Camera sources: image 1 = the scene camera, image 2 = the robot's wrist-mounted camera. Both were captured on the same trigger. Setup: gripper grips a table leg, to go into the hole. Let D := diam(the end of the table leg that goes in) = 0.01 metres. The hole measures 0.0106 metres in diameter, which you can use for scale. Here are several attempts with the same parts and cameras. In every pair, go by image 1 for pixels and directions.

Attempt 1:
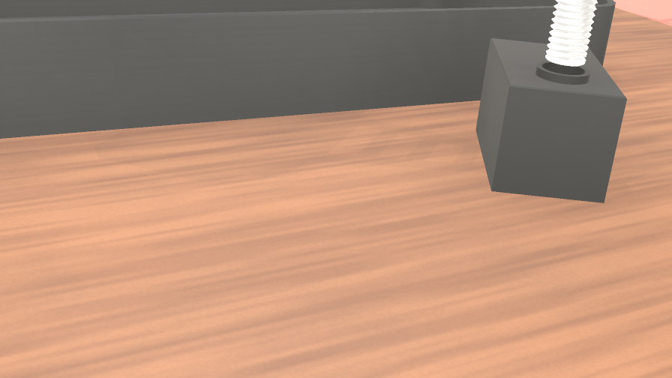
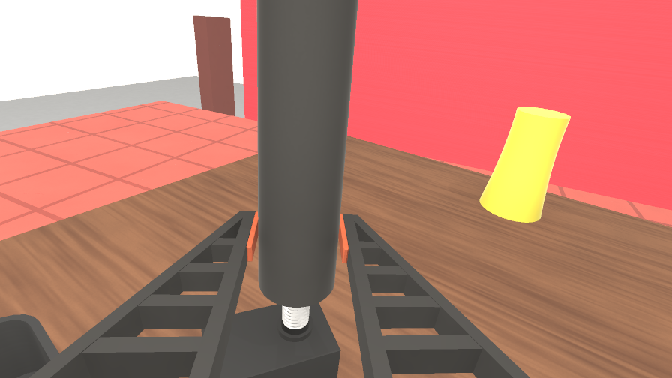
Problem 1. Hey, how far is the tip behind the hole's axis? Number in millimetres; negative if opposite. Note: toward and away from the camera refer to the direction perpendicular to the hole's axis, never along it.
0.0

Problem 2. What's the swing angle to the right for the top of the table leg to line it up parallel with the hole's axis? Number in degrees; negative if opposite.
0

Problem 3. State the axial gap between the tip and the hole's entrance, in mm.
1.9 mm

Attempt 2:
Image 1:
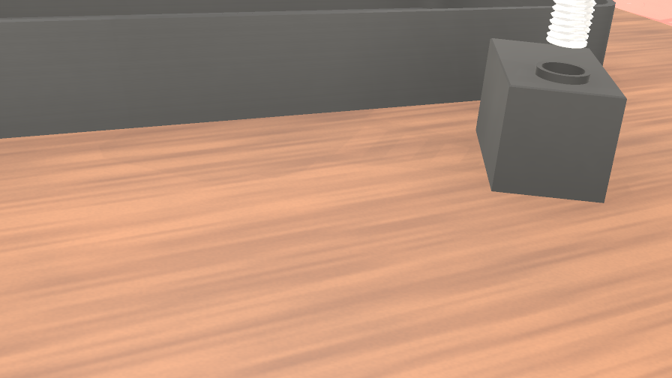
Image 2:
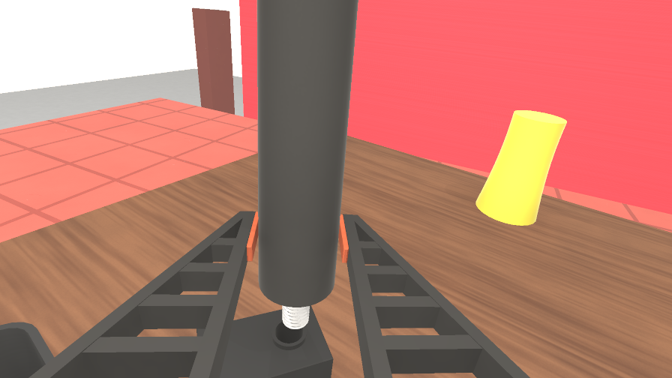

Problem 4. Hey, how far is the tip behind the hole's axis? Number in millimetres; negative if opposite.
-2.1

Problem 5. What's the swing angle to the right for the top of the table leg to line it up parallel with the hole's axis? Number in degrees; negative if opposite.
-1

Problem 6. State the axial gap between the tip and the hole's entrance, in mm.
6.8 mm

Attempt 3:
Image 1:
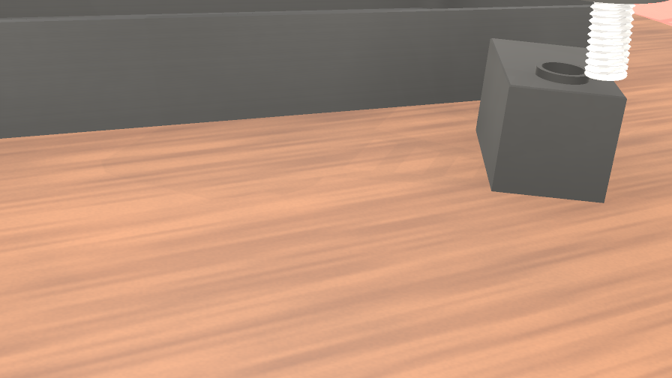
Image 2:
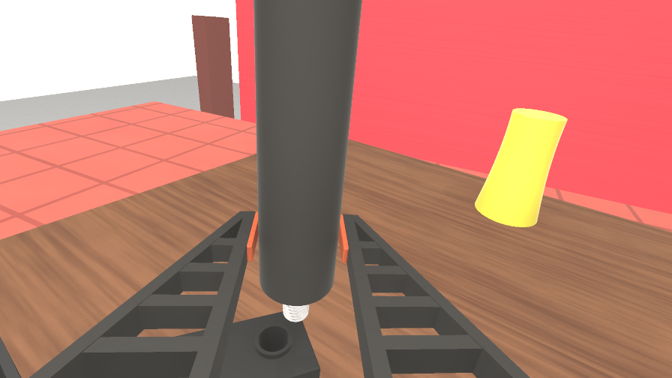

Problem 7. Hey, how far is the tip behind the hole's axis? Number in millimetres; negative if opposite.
-8.0

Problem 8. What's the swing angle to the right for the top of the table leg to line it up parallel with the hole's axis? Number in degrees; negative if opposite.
5

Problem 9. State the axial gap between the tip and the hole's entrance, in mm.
2.0 mm

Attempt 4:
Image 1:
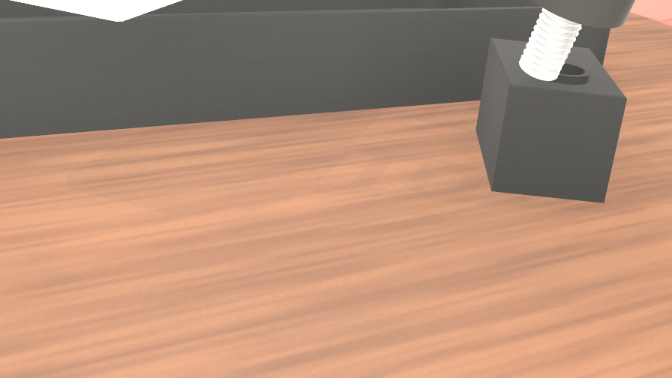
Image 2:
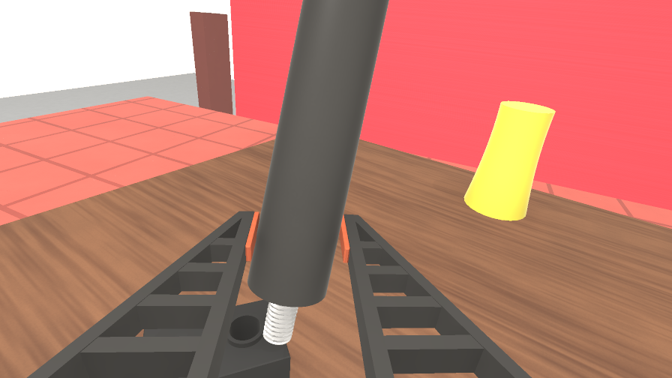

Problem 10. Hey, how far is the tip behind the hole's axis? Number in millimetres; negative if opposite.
-10.9

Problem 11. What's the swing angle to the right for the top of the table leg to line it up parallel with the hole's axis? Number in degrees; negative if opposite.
-13

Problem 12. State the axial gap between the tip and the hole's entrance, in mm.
1.5 mm
